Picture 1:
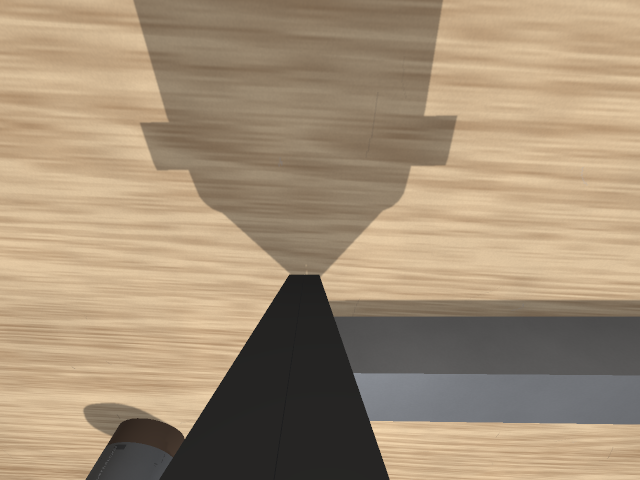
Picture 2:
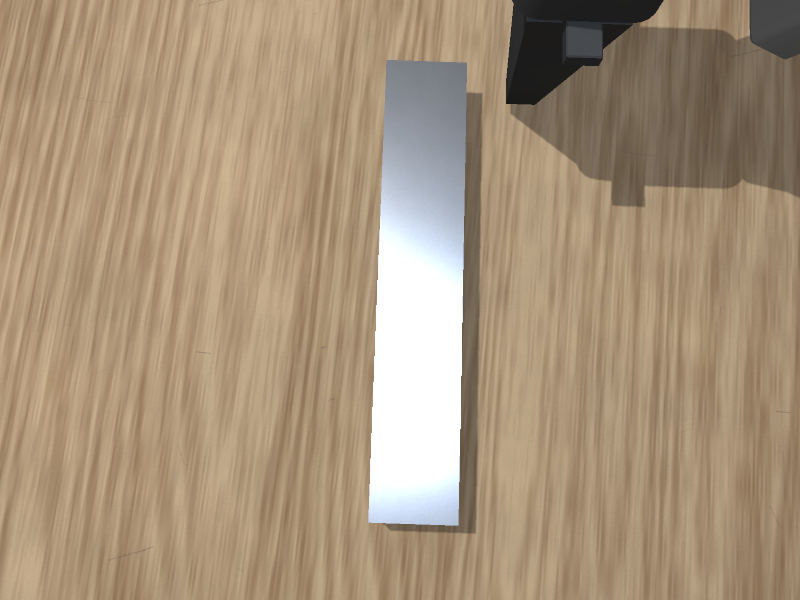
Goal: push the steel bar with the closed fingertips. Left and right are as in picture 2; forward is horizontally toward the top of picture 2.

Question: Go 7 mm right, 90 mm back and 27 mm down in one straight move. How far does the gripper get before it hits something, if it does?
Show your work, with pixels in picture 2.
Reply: Path of the gripper's tip: (519, 94) to (528, 281)
Height above the table: 10 mm to -17 mm
After 34 mm, a finger hits the table at (533, 164).
Answer: About 34 mm
